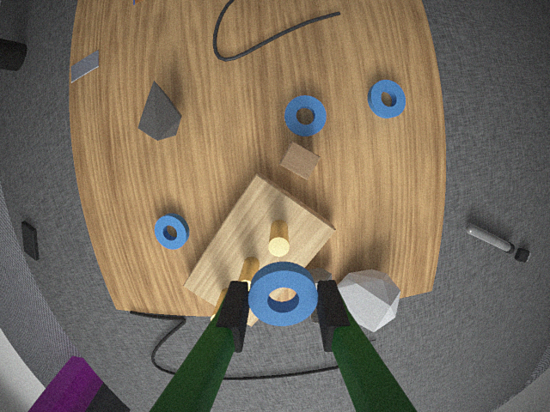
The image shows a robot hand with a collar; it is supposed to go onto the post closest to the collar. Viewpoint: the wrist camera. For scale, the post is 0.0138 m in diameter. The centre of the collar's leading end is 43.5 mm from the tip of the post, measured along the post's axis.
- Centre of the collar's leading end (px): [282, 289]
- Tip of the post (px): [278, 247]
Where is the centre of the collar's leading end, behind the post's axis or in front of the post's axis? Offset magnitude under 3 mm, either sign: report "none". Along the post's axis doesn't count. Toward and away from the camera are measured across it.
Behind
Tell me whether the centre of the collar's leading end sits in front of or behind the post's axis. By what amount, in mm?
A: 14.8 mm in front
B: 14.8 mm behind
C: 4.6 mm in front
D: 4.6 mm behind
D
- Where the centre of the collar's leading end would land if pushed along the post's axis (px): [282, 253]
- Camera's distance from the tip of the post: 16.2 cm
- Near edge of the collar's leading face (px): [282, 261]
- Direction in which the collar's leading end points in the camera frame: [-0.02, -0.24, 0.97]
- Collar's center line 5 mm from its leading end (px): [282, 295]
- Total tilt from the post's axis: 3 deg
